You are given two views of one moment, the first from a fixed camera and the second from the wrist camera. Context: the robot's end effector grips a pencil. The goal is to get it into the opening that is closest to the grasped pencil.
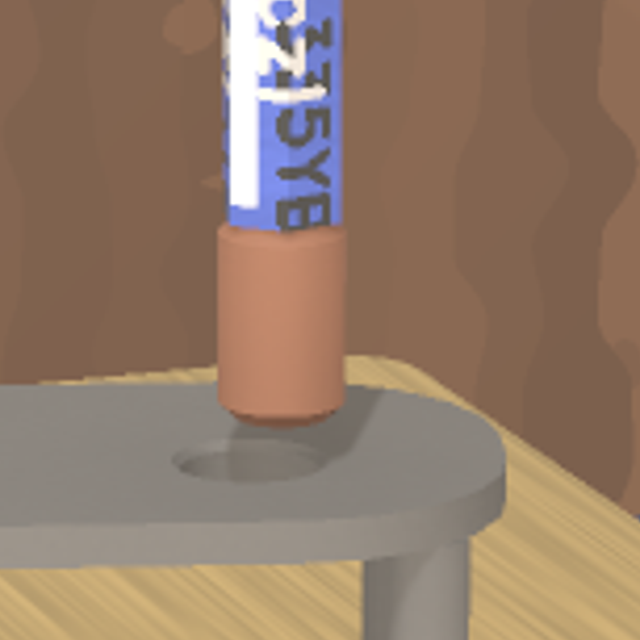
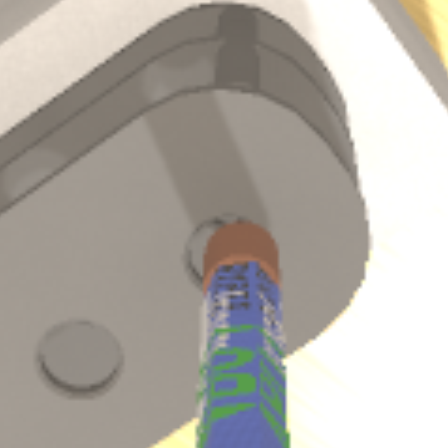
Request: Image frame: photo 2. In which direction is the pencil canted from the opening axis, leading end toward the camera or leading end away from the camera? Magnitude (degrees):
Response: 0°
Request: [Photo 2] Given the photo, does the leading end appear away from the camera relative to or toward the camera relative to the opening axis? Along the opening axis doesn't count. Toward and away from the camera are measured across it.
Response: toward
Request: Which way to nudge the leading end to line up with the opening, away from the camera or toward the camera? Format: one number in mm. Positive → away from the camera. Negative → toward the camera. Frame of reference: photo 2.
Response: 1.5
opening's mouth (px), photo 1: (250, 460)
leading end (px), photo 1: (281, 415)
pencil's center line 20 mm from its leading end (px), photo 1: (282, 100)
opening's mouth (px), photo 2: (228, 257)
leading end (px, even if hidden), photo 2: (241, 253)
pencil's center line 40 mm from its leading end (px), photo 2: (242, 403)
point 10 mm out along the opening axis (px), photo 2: (228, 289)
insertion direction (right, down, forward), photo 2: [-0.03, -0.38, 0.92]
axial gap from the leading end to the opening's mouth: 2.8 mm
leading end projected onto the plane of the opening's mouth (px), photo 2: (241, 245)
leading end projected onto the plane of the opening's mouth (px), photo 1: (281, 458)
